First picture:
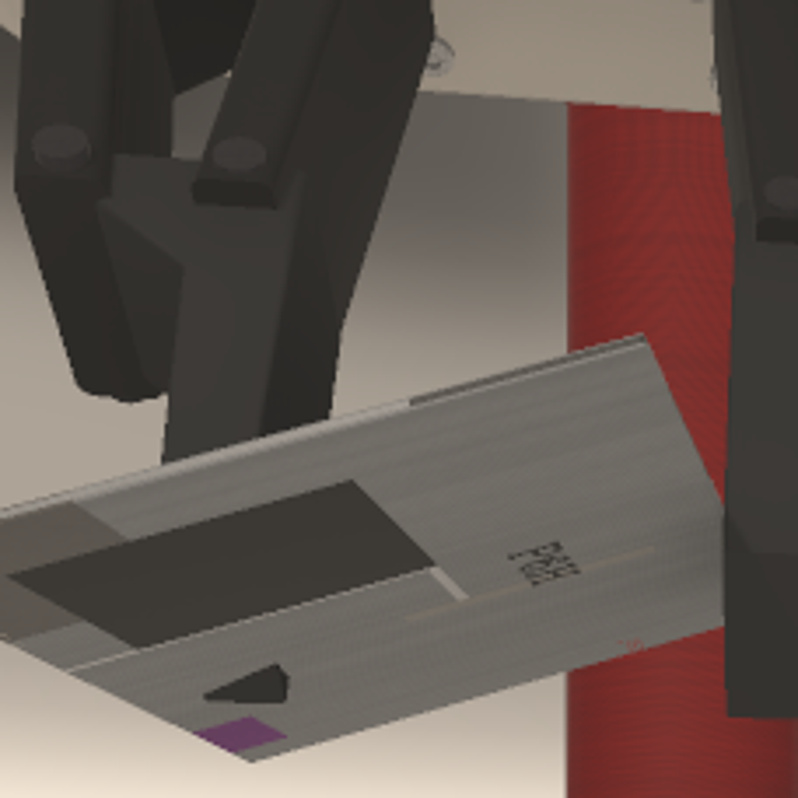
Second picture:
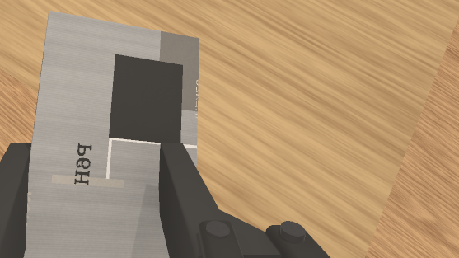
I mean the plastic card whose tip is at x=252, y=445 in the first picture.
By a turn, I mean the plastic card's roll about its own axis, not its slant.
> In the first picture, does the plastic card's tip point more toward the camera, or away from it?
Toward

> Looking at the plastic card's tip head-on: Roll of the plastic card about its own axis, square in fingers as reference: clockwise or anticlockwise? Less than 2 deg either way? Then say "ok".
Anticlockwise

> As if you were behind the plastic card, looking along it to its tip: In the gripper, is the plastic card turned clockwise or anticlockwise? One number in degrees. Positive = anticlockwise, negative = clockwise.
-18
